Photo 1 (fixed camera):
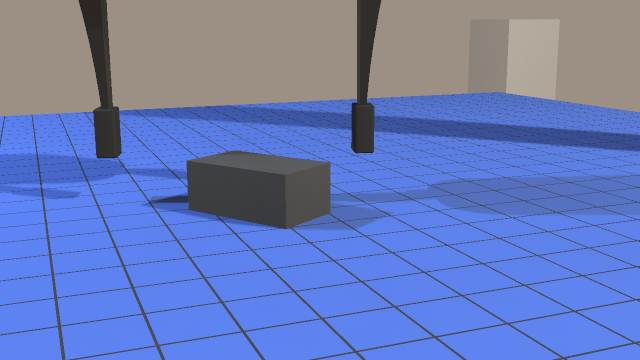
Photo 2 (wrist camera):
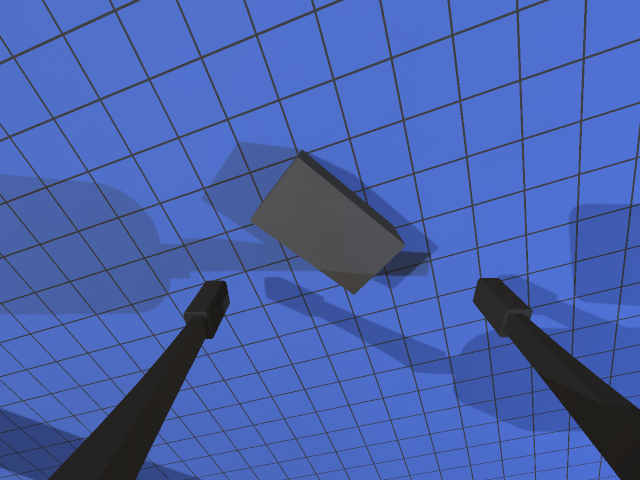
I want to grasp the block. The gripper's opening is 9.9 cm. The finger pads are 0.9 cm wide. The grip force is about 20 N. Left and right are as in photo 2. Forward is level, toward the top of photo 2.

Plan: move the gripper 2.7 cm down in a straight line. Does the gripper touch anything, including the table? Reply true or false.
true
